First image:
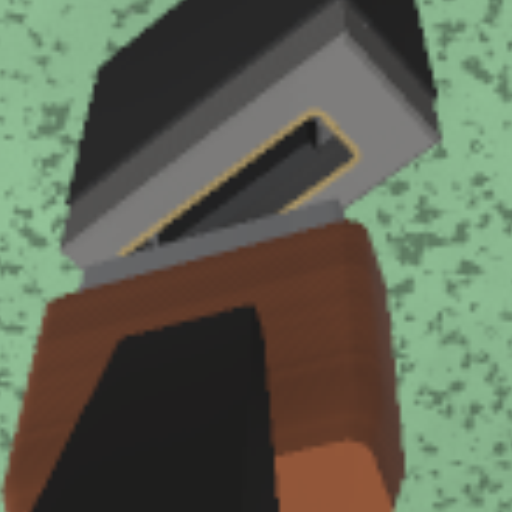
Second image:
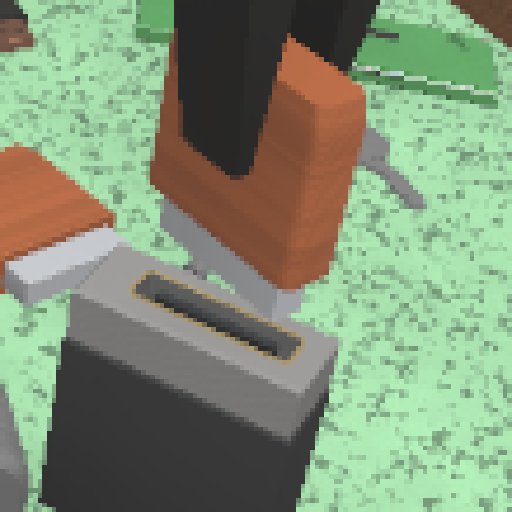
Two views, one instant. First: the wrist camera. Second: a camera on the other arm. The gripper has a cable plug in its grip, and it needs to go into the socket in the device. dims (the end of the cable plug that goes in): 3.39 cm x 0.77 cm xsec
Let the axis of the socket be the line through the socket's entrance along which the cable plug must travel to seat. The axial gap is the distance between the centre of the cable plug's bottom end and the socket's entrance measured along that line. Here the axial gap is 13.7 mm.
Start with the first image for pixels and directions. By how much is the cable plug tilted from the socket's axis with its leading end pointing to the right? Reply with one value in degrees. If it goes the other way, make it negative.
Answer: 1
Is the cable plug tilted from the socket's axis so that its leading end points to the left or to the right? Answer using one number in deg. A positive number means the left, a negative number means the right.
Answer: -1
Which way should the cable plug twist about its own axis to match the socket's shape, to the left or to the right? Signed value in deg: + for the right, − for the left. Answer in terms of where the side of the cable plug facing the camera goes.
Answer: -22
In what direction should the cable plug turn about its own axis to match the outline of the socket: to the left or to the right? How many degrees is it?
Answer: Left, 22 degrees
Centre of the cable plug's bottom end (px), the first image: (217, 256)
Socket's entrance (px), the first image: (235, 208)
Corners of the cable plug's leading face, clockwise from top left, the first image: (82, 266), (338, 196), (355, 247), (104, 313)
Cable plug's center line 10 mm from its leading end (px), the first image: (214, 301)
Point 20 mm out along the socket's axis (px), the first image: (232, 292)
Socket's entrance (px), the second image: (216, 316)
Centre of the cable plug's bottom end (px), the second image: (227, 267)
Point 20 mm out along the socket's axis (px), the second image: (234, 234)
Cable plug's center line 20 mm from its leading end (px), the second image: (245, 182)
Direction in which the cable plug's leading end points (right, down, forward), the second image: [-0.07, 0.71, 0.70]
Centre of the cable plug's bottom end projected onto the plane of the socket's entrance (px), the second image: (215, 323)
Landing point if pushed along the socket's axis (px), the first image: (220, 200)
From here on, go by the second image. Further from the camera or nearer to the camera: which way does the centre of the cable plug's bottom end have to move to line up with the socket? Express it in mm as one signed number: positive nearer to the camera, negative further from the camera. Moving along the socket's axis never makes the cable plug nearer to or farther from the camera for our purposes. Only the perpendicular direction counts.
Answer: -2
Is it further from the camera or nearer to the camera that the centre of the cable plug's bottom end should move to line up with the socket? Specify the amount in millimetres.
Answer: Further, 2 mm
